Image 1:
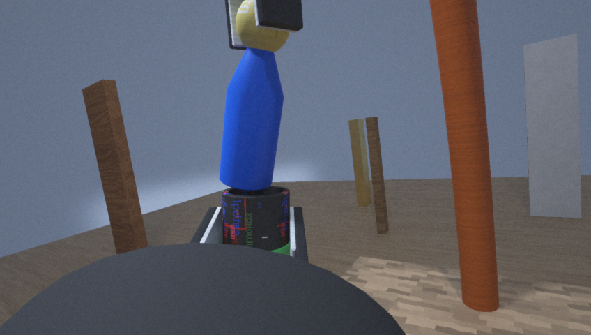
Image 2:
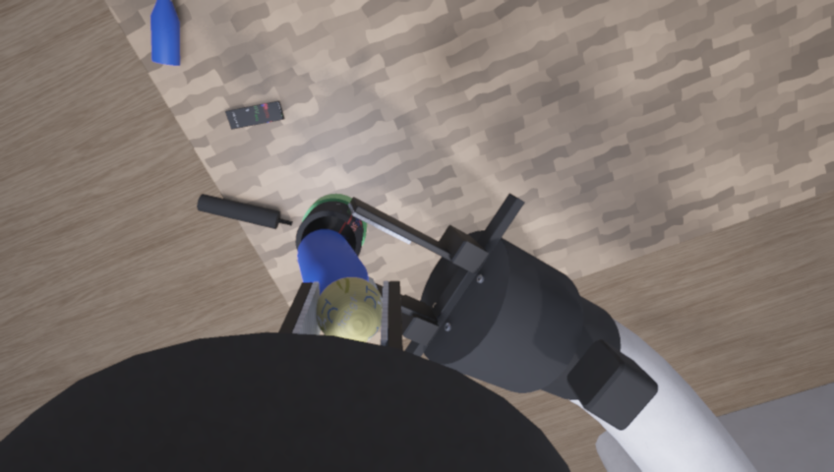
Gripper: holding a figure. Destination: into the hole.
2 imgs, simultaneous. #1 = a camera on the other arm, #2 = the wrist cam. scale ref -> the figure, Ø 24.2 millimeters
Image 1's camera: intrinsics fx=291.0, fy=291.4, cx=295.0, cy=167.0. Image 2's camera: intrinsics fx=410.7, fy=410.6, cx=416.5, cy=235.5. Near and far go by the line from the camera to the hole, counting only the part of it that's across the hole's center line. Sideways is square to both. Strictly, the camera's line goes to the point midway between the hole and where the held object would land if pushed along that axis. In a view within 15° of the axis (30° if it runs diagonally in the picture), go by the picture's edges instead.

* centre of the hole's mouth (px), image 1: (256, 190)
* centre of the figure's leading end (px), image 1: (245, 180)
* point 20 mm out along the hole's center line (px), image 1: (255, 147)
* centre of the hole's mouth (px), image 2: (328, 242)
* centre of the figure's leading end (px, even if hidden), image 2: (323, 254)
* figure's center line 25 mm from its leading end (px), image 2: (331, 271)
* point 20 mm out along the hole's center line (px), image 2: (323, 255)
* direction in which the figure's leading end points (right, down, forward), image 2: [-0.34, -0.23, 0.91]
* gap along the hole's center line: 5 mm
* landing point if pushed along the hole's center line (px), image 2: (325, 251)
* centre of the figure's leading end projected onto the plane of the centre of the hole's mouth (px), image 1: (246, 190)

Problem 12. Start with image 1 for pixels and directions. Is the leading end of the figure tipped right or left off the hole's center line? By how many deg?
left, 7 deg

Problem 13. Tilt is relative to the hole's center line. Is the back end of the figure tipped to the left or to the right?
right

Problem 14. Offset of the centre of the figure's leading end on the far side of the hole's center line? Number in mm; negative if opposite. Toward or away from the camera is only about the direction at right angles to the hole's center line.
0

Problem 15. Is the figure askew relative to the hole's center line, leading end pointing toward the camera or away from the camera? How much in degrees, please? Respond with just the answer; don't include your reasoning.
away, 13 deg

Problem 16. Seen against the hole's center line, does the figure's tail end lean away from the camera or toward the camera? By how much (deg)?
toward, 13 deg

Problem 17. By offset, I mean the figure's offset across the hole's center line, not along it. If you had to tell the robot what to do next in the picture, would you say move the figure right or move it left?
I'd say move it right.
